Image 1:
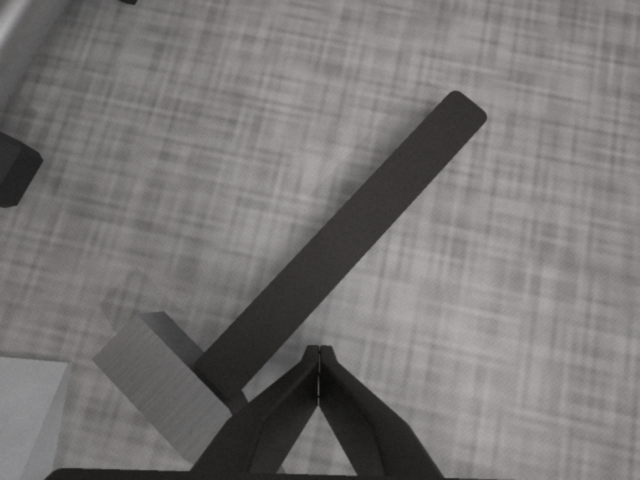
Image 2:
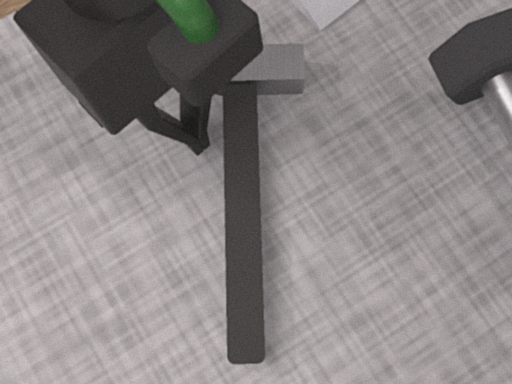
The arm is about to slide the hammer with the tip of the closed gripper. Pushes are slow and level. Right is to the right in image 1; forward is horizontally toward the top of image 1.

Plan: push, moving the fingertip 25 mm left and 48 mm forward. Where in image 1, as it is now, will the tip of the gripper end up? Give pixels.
(269, 267)

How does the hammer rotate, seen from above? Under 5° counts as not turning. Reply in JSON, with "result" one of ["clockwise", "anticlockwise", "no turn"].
{"result": "anticlockwise"}

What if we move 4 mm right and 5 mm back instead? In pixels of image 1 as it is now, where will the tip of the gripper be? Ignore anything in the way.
(327, 377)
